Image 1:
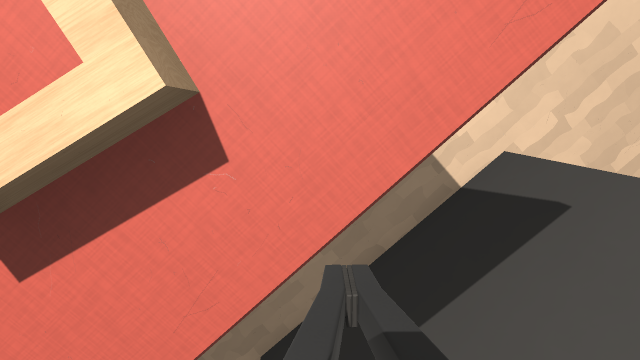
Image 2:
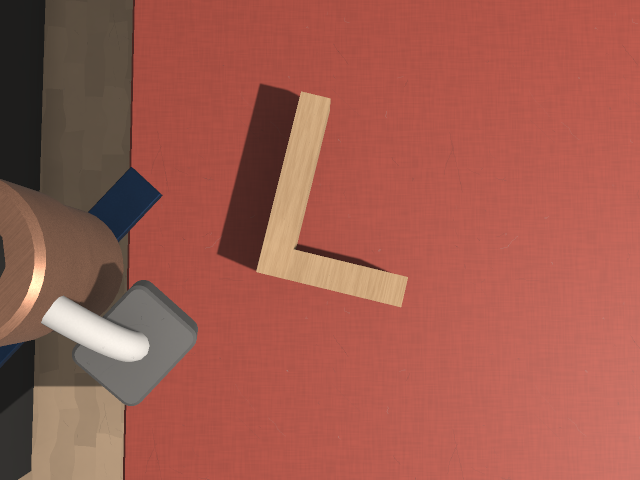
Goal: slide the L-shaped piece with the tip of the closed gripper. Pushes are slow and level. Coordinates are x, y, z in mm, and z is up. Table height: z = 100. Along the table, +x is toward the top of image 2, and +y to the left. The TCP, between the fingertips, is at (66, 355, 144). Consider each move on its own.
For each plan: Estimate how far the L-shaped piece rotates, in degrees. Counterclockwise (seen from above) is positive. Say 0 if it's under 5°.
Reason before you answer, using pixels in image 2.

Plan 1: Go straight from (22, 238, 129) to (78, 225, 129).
Center of mass: (314, 222)
Path: (288, 337) to (308, 253)
Looking along the push, its line passes 2 mm right of the center of mass.
That leaves almost no lever to turn it.
Answer: 0

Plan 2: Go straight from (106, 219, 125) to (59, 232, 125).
Center of mass: (314, 222)
Path: (317, 213) to (298, 282)
Looking along the push, its line passes 1 mm left of the center of mass.
That leaves almost no lever to turn it.
Answer: 0

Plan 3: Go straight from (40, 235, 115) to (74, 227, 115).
Center of mass: (314, 222)
Path: (293, 309) to (305, 260)
Looking along the push, its line passes 1 mm right of the center of mass.
That leaves almost no lever to turn it.
Answer: 0
